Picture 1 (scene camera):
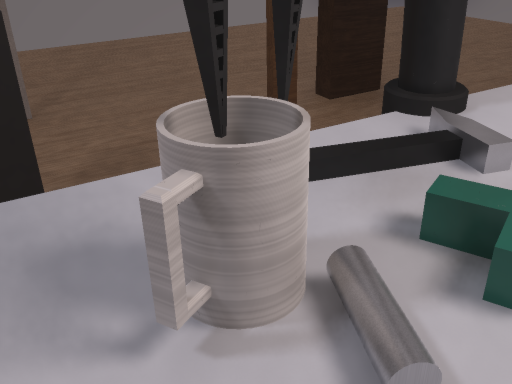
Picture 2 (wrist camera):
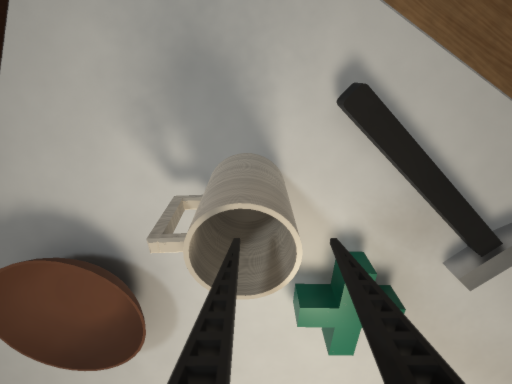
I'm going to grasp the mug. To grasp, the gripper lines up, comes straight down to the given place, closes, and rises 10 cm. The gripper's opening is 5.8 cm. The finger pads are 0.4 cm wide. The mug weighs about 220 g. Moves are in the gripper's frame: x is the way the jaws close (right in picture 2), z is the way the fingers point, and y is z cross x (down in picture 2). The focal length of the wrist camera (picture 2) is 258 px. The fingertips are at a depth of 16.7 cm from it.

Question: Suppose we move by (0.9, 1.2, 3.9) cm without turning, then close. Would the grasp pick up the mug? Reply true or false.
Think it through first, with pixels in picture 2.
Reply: Open fingertips: (254, 224) and (326, 224)
Their height above the table: 5.2 cm
Way in: clear.
The fingers overlap it by 4.8 cm from their tips.
Width at the pads: 0.5 cm
Once gripped, the pads press on it head-on.
Weight: about 220 g
Center of mass: (237, 212), 4.2 cm horizontally from the middle of where it's gripped
The pads can hold that.
Answer: true

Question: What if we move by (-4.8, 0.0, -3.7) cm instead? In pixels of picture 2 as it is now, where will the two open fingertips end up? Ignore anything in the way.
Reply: (142, 283) and (255, 283)

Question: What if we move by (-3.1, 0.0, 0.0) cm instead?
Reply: (191, 240) and (281, 240)
